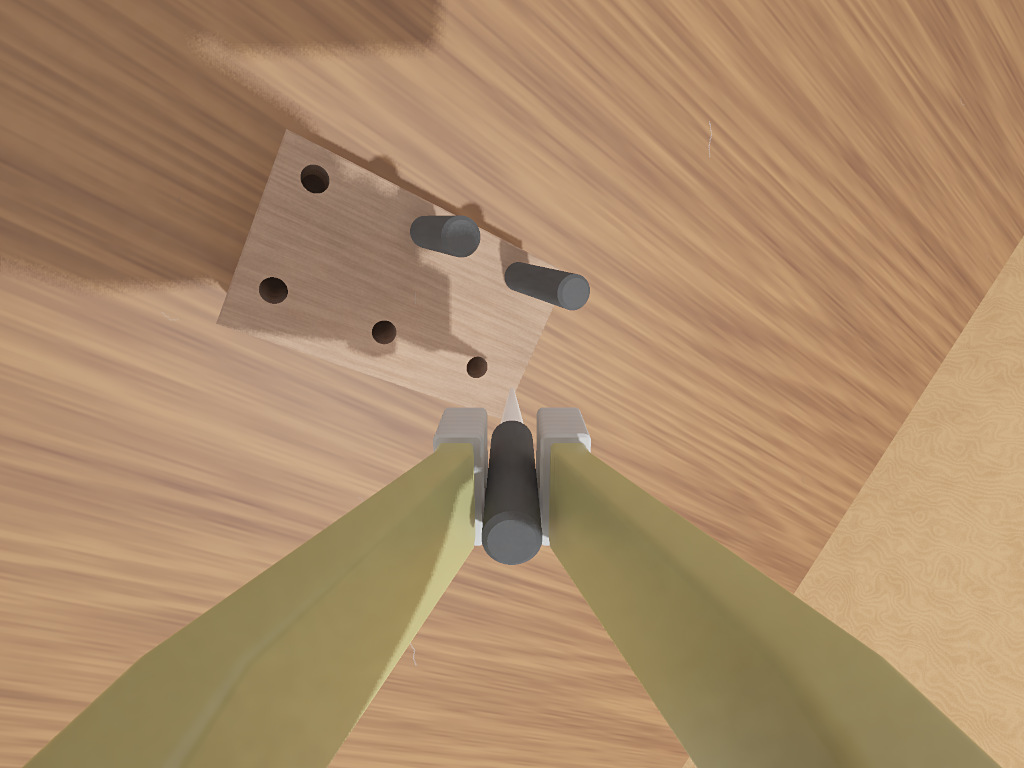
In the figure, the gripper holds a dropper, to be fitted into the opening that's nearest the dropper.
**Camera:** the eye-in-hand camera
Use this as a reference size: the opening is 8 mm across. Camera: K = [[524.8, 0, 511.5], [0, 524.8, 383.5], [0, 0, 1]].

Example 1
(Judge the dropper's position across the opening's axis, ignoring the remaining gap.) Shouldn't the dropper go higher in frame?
Yes
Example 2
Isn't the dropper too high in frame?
No
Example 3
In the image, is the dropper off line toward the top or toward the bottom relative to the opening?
Toward the bottom
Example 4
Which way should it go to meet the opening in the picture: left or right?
Left
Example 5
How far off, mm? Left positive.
-4.1 mm
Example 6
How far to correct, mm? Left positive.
4.1 mm
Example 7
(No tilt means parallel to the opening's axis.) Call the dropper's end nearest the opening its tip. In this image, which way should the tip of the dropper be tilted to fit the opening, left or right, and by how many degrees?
Left, 20.5 degrees
